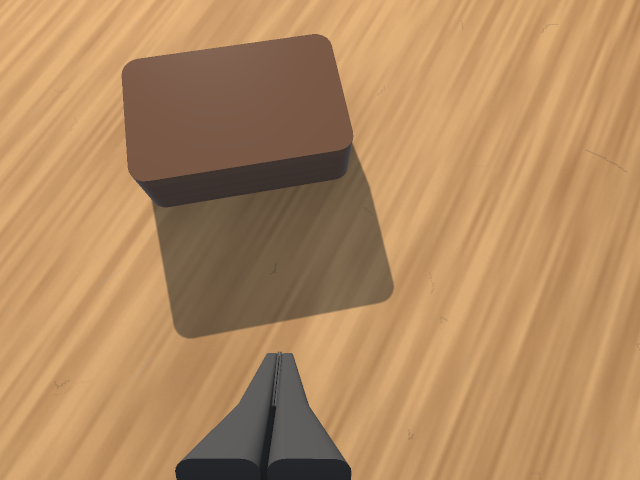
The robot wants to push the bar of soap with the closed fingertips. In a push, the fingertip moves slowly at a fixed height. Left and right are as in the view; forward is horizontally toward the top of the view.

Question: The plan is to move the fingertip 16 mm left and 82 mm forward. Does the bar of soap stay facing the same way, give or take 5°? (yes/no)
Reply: yes
